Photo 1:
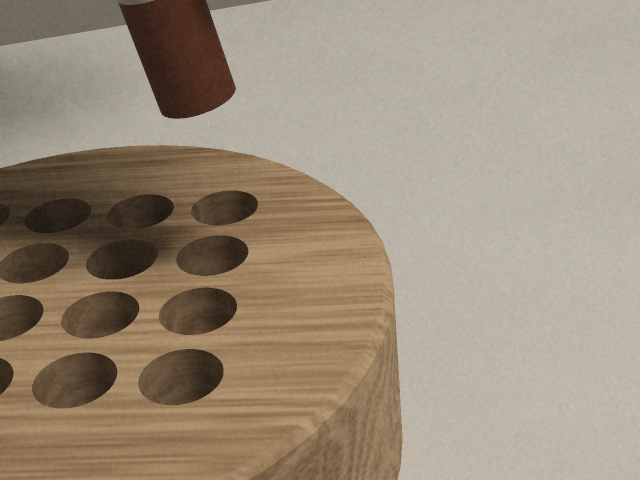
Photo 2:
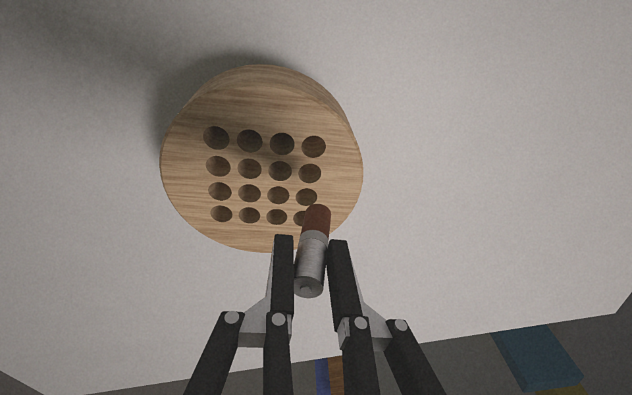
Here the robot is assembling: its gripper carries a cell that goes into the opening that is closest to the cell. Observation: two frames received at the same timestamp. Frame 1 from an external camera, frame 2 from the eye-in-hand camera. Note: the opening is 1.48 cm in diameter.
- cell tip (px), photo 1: (198, 101)
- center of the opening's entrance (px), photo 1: (212, 255)
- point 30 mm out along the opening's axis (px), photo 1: (189, 121)
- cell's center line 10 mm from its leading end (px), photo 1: (180, 50)
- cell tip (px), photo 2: (318, 213)
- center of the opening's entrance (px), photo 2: (309, 173)
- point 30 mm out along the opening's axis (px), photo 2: (312, 202)
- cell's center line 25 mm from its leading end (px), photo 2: (313, 245)
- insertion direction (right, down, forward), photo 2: [-0.07, -0.59, 0.80]
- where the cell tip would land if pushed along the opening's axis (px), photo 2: (314, 178)
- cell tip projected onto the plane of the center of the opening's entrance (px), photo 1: (225, 263)
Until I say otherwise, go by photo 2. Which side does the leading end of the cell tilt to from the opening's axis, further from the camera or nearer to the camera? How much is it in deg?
3 degrees further
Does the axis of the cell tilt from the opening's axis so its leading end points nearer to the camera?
no
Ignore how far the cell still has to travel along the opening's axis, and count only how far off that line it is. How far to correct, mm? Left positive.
2.4 mm
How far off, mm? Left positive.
-2.4 mm
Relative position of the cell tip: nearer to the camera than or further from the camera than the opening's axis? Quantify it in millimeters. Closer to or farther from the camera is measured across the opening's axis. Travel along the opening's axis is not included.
4.0 mm further
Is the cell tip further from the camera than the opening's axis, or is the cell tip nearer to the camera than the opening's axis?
further
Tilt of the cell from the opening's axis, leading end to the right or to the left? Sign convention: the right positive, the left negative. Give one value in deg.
10
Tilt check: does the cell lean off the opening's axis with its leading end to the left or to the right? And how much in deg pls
10 degrees right
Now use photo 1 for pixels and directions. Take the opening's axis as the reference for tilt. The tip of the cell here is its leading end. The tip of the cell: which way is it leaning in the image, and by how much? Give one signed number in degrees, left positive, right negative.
-10°
